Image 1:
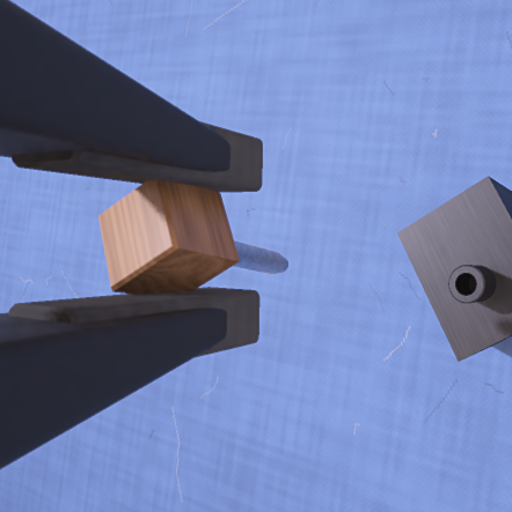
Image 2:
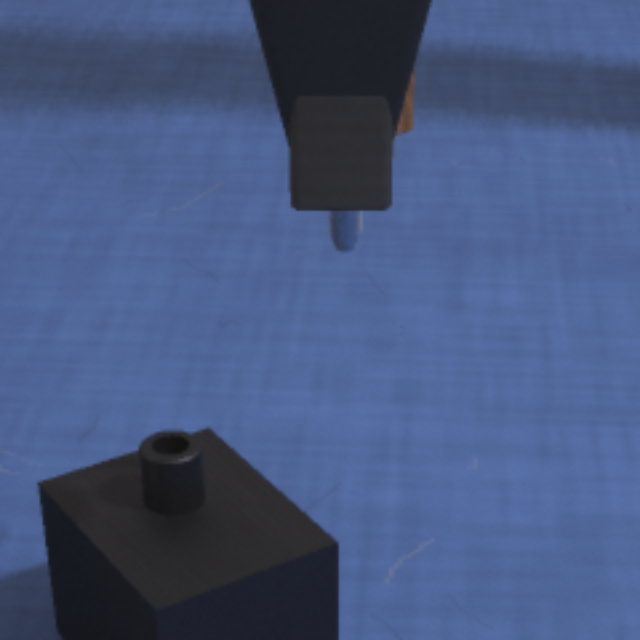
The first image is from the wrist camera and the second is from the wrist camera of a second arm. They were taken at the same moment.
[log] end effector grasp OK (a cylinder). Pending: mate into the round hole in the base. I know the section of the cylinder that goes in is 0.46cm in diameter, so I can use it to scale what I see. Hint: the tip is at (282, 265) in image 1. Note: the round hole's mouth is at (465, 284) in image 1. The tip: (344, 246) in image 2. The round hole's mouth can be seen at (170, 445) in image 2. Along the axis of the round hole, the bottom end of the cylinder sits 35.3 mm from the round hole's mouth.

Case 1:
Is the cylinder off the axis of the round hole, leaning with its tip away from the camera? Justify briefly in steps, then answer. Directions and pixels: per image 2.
If it were straight, the cylinder would be seen about 65° from end-on
It's seen about 57° from end-on
Its tail end leans 65 - 57 = 8° towards the camera, so its tip points away from the camera
=> Yes
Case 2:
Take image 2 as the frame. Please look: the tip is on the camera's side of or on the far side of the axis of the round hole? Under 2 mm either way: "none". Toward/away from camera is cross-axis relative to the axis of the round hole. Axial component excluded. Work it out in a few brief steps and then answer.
Image 2: tip at (344, 246), round hole at (170, 445)
Image 1: tip at (282, 265), round hole at (465, 284)
Let g be the gap along the axis, d the offset away from image 2's camera, and s the offset to the right in image 2
s ≈ 27.5 mm
In image 2 it looks 27.3 mm out along the axis: 0.85 g + 0.52 d - 0.03 s = 27.3
In image 1 it looks -5.7 mm across the axis (down is positive): 1.0 d - 0.07 s = -5.7
Solving: g = 35.4 mm, d = -3.8 mm
=> Camera's side
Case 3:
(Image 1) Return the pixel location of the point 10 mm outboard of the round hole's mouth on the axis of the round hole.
(451, 284)
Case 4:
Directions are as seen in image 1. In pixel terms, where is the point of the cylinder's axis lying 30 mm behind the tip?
(145, 233)
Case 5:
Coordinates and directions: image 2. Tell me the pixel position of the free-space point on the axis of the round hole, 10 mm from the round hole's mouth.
(166, 390)
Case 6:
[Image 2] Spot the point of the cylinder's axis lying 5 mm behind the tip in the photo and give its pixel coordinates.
(344, 216)
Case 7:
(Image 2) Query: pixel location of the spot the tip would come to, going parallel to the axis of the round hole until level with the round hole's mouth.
(345, 451)
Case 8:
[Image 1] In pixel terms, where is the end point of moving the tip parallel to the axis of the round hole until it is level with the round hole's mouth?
(372, 267)
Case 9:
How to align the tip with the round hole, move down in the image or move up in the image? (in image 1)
Down
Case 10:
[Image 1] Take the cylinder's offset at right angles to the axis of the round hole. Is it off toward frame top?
Yes
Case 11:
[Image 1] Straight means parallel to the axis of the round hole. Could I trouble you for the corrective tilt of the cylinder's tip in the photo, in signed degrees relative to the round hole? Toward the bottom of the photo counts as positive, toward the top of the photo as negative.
-8°
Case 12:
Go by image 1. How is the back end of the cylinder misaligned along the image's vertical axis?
Tilted up
